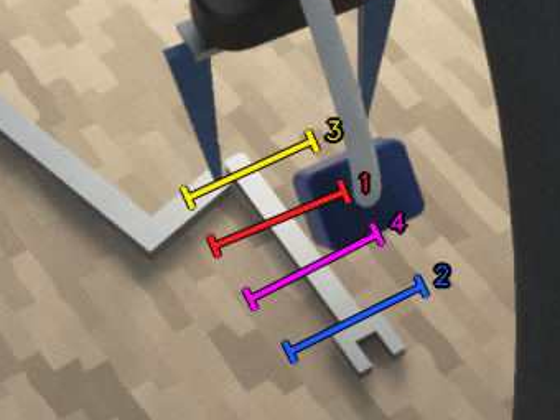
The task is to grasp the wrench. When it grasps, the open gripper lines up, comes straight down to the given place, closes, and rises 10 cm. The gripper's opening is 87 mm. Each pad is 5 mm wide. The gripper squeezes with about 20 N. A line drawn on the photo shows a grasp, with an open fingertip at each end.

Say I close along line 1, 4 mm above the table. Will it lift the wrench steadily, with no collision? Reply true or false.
true
